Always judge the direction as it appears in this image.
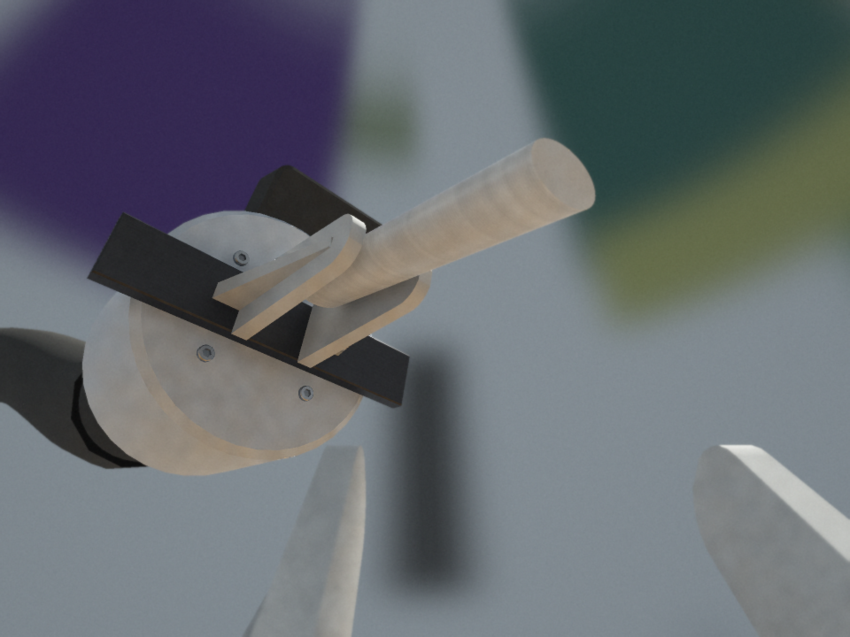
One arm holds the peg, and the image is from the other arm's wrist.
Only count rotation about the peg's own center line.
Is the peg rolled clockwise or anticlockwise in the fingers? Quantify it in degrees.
Anticlockwise, 8 deg

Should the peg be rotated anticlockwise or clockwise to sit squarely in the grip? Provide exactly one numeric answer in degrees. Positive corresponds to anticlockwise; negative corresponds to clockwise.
-8

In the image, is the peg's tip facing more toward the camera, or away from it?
Toward
